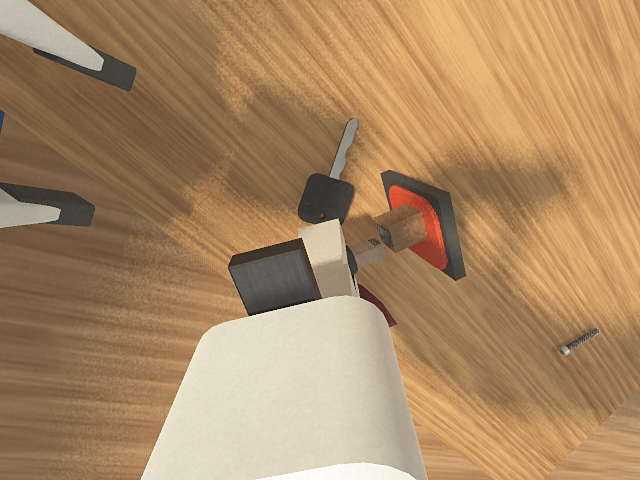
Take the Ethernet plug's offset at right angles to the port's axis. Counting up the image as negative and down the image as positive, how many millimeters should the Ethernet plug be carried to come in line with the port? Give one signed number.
-3.8 mm
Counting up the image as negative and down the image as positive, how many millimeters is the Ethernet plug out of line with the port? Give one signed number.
+3.8 mm
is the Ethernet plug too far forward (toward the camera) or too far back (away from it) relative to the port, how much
too far forward, 6.6 mm
